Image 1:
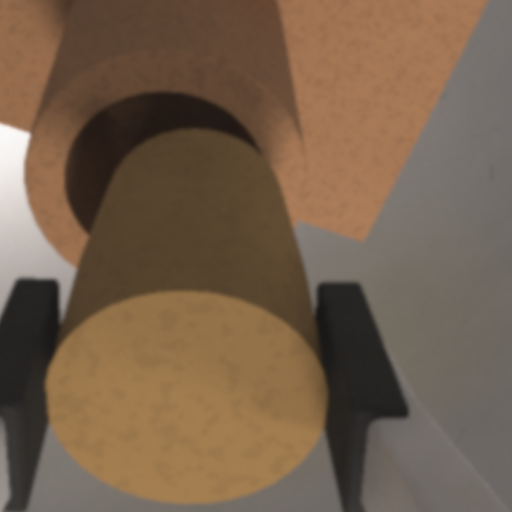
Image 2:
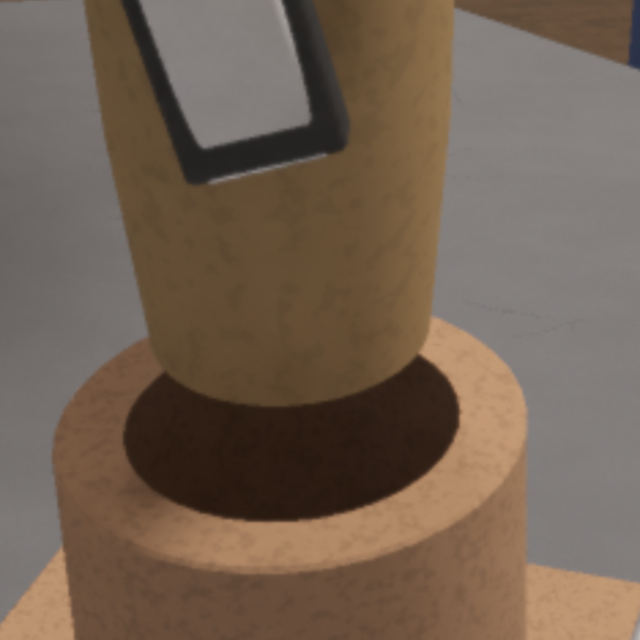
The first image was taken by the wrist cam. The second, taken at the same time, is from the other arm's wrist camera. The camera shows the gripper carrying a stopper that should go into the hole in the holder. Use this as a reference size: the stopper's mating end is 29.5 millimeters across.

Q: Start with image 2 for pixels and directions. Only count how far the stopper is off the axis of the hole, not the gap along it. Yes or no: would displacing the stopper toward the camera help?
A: Yes
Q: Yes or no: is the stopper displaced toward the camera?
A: No
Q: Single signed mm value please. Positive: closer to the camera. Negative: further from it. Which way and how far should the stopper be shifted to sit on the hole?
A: 5
